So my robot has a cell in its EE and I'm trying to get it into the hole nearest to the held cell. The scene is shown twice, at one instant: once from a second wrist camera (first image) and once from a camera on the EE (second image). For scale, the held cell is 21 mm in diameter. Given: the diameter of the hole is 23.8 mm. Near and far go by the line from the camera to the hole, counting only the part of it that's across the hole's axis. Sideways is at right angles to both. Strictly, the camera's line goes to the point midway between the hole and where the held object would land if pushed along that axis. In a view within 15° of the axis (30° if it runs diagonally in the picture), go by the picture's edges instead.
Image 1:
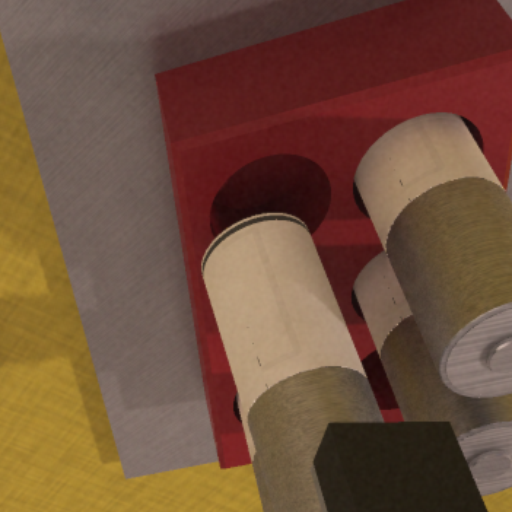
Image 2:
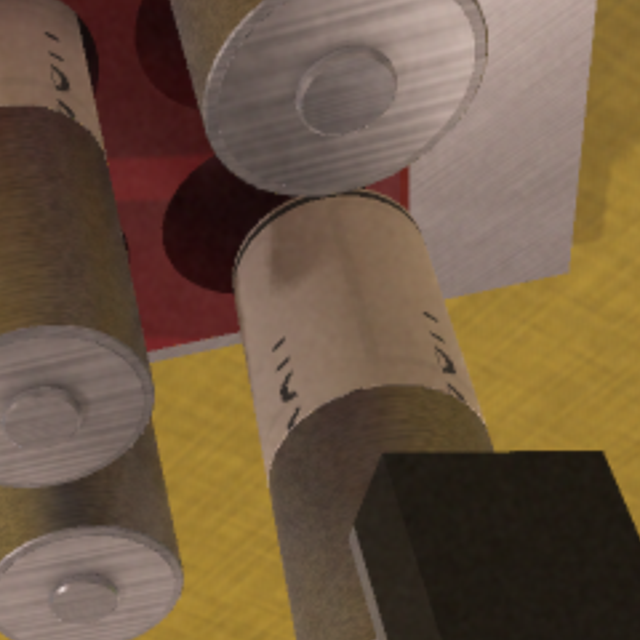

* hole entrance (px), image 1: [269, 208]
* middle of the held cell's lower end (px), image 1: [254, 254]
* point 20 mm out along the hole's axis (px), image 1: [289, 270]
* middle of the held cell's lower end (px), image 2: [326, 267]
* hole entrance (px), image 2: [262, 217]
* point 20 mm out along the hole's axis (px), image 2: [295, 330]
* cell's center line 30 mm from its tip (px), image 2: [367, 427]
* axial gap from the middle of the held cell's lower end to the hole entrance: 11.9 mm
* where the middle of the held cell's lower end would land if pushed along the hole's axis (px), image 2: [305, 202]
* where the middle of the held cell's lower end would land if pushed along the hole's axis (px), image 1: [244, 218]

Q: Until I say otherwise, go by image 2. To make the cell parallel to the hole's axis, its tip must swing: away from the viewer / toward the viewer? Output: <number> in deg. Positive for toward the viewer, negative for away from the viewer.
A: 9

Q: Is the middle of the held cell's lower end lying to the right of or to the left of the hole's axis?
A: right

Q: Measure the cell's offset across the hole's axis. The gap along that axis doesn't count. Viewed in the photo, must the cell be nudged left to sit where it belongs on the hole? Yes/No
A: Yes

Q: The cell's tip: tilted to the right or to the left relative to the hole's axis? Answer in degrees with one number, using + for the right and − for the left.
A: 2

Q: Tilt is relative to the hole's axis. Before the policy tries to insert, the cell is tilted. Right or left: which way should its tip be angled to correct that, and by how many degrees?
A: Left, 2 degrees
